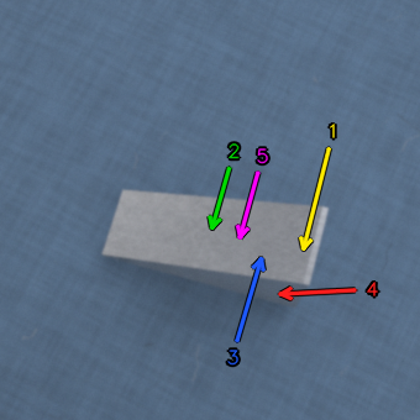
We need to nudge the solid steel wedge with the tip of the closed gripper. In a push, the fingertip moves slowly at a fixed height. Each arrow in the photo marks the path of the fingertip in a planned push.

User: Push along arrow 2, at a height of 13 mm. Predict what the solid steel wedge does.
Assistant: It slides, and turns counterclockwise by about 25° (seen from above).
